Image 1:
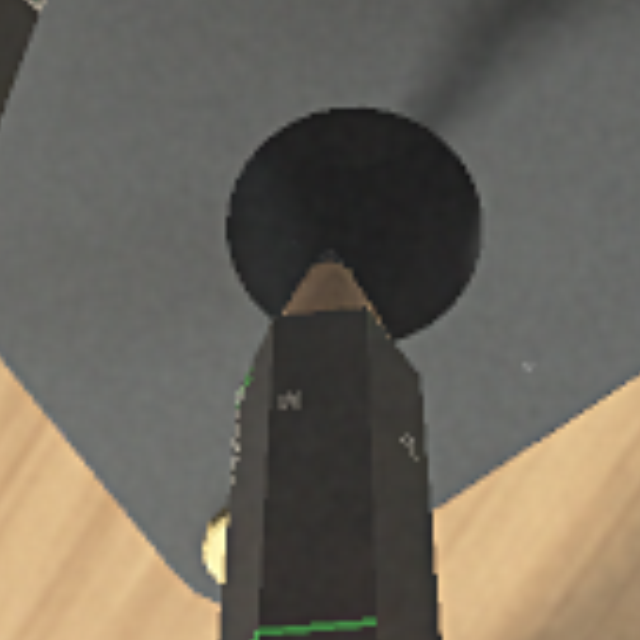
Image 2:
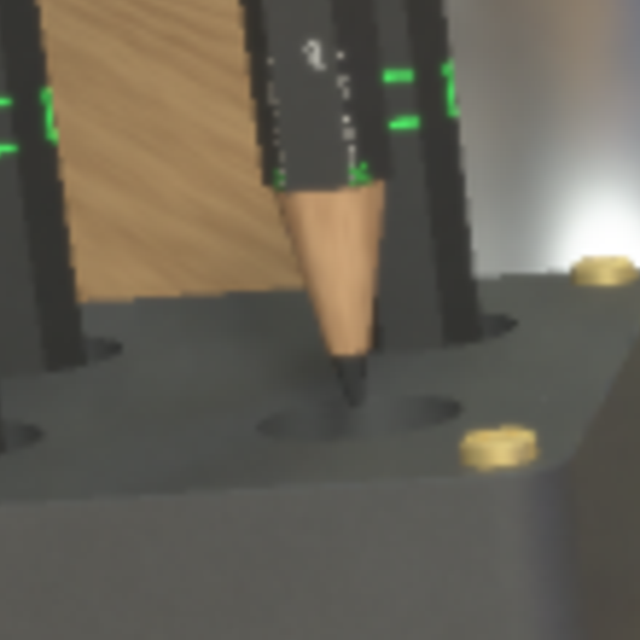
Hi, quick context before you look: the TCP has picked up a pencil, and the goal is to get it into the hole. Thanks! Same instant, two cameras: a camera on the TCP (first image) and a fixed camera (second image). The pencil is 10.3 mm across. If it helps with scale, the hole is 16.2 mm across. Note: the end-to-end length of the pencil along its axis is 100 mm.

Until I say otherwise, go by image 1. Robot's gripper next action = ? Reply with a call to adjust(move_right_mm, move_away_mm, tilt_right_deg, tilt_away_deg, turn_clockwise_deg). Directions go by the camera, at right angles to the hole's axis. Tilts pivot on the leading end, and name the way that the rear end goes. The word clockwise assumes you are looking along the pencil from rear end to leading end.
adjust(1.6, -1.3, 0, 0, 0)
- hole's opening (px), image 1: [354, 228]
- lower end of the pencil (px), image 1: [329, 256]
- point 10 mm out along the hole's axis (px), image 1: [356, 295]
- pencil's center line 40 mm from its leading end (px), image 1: [328, 603]
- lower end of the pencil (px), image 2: [355, 405]
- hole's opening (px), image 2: [360, 417]
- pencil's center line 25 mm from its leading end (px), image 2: [317, 86]
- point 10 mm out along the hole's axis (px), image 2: [345, 291]
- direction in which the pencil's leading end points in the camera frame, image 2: [0.06, 0.94, 0.33]
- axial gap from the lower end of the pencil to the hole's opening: 1.4 mm
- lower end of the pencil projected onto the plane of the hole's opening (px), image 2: [357, 423]
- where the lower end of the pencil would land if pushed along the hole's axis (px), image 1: [329, 247]
